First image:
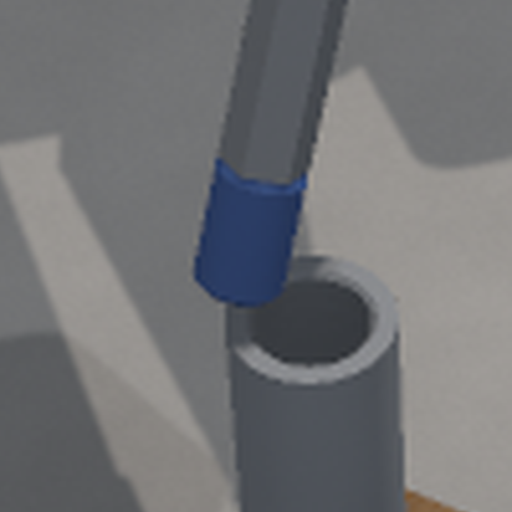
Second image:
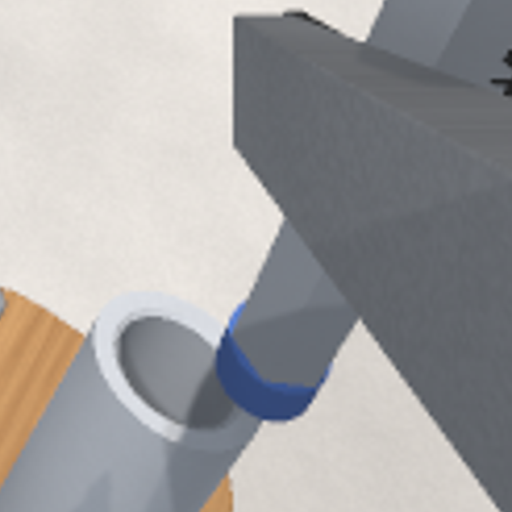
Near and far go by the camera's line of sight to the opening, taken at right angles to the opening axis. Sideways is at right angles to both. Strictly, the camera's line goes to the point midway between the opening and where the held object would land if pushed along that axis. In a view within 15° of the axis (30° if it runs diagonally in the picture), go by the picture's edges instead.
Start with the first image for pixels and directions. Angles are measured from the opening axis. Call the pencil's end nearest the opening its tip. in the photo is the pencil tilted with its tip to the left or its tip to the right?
left
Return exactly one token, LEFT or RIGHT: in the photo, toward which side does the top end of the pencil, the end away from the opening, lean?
RIGHT
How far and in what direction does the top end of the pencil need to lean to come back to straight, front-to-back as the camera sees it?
15° toward the camera
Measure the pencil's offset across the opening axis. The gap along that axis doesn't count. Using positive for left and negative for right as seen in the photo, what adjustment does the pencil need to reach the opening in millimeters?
-7.1 mm
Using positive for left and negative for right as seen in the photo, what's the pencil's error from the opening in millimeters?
+7.1 mm
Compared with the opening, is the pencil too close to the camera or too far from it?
Too far
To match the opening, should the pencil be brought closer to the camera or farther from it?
Closer
